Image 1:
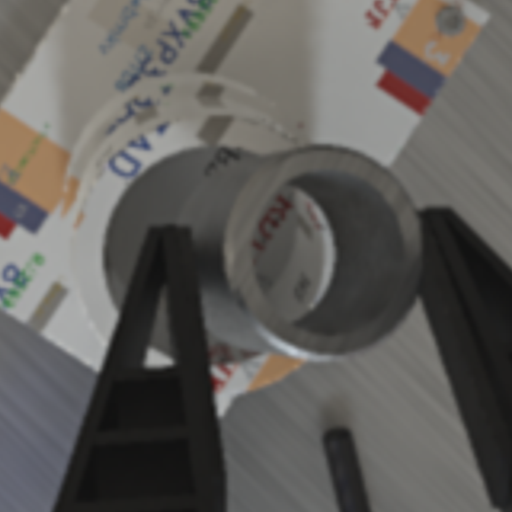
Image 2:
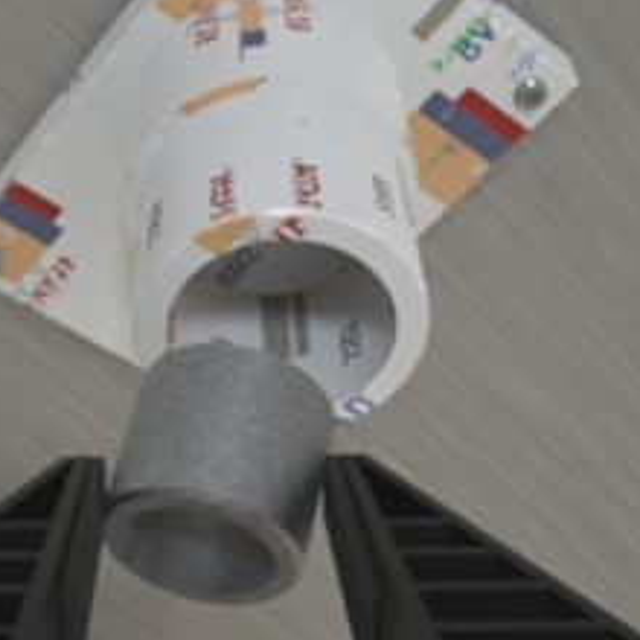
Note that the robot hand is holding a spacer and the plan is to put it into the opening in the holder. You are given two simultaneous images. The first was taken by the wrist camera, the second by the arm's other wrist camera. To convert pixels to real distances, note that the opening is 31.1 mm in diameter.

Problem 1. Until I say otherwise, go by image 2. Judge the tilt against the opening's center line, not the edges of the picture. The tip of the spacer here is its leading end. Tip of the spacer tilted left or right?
Right
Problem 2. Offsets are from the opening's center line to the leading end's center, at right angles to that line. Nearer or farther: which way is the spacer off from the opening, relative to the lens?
Farther
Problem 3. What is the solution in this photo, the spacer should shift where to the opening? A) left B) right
B
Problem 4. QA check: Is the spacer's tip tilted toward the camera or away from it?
The tip is tilted 9° toward the camera.
